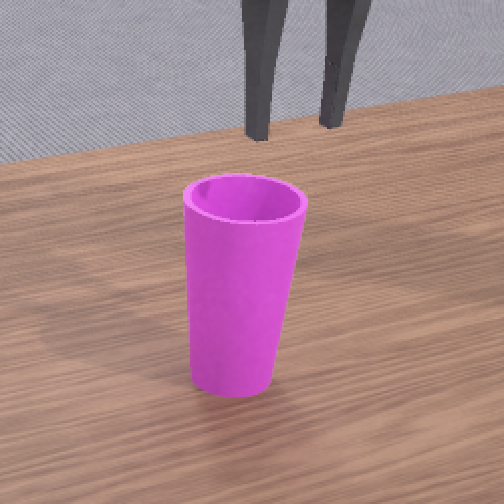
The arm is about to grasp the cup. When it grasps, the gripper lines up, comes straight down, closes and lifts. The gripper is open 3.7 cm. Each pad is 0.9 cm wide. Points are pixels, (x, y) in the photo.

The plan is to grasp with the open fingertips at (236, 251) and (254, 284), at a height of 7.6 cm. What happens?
It's held firmly, and lifts cleanly.
